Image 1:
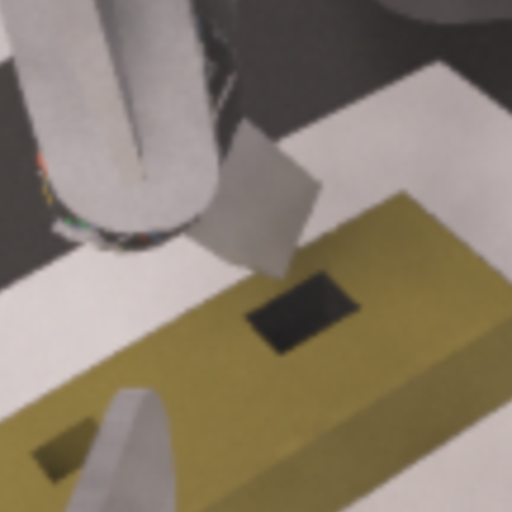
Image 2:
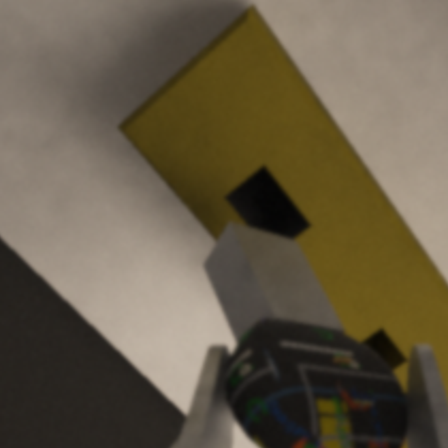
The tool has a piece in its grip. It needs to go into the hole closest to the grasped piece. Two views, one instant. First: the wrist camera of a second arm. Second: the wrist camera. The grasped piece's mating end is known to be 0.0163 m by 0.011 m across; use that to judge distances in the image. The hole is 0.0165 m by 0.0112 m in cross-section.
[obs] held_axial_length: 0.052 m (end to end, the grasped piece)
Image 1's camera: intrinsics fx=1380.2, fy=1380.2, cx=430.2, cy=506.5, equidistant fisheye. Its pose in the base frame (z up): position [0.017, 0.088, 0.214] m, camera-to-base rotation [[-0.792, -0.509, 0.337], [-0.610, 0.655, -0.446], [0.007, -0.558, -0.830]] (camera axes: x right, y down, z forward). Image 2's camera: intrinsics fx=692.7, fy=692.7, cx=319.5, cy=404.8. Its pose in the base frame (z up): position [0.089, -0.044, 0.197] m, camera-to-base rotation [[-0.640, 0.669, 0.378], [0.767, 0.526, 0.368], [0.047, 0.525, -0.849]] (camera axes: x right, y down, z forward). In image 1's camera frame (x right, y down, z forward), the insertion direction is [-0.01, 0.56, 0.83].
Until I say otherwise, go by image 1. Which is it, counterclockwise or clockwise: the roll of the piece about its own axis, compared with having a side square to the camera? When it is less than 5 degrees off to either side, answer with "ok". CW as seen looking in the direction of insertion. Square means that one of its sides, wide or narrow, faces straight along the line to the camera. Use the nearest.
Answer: Counterclockwise
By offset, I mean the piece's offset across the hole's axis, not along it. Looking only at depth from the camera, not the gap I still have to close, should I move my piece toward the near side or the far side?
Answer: Toward the near side.
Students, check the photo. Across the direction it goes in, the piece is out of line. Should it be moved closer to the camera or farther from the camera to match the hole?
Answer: Closer
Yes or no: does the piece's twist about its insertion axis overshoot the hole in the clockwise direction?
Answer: No
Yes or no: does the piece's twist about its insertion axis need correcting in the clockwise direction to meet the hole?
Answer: Yes
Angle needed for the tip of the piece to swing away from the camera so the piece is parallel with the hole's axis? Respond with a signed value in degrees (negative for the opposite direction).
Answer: -19
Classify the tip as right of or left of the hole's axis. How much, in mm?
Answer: Left, 3 mm
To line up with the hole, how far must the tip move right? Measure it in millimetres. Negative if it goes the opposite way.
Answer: +3
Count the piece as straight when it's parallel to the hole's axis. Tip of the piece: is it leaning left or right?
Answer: Right.
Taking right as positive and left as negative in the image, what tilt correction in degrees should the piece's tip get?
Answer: -26°
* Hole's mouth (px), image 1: (301, 312)
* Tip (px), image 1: (276, 225)
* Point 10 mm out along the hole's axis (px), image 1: (297, 269)
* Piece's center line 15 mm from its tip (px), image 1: (227, 189)
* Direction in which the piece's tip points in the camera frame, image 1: [0.38, 0.19, 0.91]
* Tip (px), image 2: (249, 251)
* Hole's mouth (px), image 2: (268, 211)
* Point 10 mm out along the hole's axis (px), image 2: (267, 225)
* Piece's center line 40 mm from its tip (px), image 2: (326, 409)
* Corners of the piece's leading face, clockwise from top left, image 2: (229, 221), (293, 240), (267, 277), (204, 262)
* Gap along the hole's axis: 16 mm
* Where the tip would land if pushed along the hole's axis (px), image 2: (252, 225)
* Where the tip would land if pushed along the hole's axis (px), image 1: (283, 296)
